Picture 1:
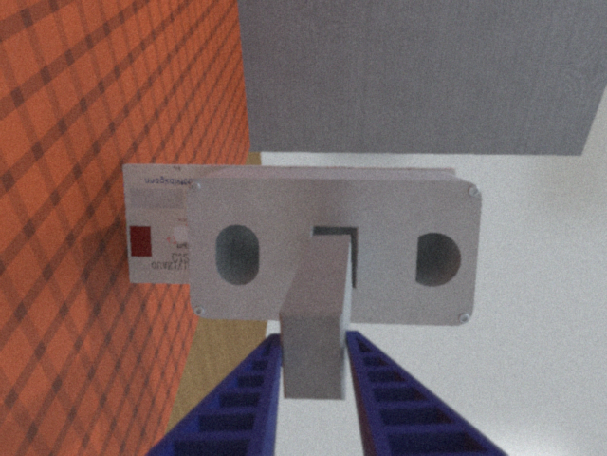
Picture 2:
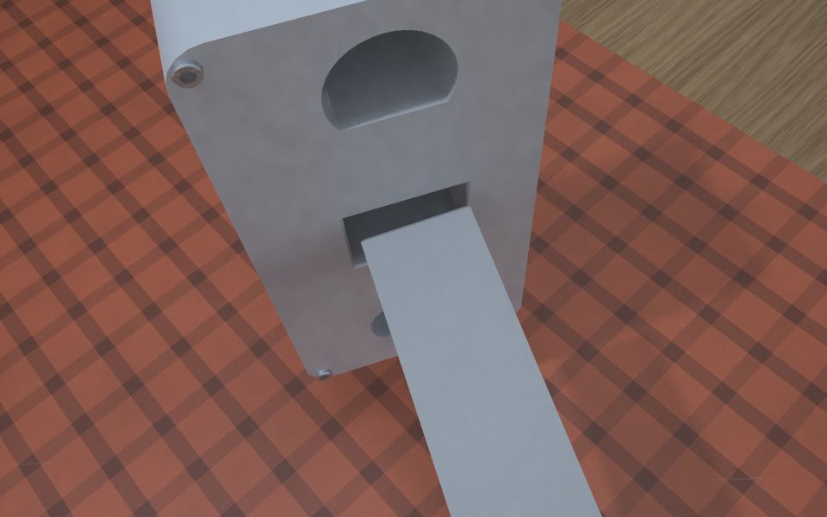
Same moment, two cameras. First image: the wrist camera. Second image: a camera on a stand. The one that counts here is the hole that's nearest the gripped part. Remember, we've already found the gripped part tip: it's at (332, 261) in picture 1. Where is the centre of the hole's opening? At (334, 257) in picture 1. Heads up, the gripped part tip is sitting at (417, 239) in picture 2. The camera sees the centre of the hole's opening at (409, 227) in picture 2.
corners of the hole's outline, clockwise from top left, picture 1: (312, 226), (357, 227), (355, 288), (311, 286)
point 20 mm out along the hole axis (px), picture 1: (334, 267)
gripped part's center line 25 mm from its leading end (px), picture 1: (329, 274)
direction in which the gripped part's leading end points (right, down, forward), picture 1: [0.11, -0.20, 0.97]
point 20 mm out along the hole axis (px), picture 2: (429, 283)
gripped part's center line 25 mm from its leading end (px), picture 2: (445, 313)
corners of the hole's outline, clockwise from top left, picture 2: (342, 220), (467, 183), (467, 233), (355, 267)
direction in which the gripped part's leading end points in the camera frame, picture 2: [-0.30, -0.83, 0.46]
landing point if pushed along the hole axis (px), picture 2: (413, 227)
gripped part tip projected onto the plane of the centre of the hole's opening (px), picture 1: (332, 259)

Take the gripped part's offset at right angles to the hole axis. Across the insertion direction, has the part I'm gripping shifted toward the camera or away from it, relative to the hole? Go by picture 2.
It has shifted away from the camera.

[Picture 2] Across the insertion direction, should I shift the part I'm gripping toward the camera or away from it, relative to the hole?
I should shift it toward the camera.

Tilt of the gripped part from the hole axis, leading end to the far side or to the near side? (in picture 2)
near side

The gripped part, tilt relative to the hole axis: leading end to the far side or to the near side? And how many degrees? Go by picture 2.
3° to the near side

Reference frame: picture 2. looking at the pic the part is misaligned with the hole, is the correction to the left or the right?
to the left
